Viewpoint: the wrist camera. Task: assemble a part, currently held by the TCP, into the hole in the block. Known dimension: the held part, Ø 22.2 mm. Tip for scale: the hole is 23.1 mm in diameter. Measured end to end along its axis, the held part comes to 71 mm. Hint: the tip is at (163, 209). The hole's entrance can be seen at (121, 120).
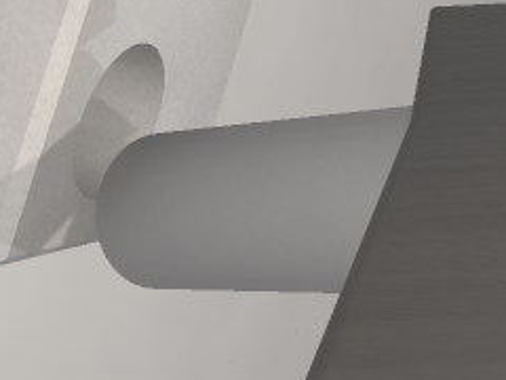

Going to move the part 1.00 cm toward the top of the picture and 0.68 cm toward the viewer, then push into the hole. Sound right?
No. Swing the part's tail end 14° toward the bottom of the picture and 32° away from the viewer, pivoting on its tip. Then make that move, and slide it straight in.
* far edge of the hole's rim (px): (152, 133)
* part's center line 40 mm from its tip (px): (368, 200)
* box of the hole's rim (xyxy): [73, 43, 164, 199]
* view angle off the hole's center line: 65°
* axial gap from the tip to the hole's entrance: 0.79 cm
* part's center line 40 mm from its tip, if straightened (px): (421, 294)
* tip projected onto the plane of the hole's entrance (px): (114, 193)
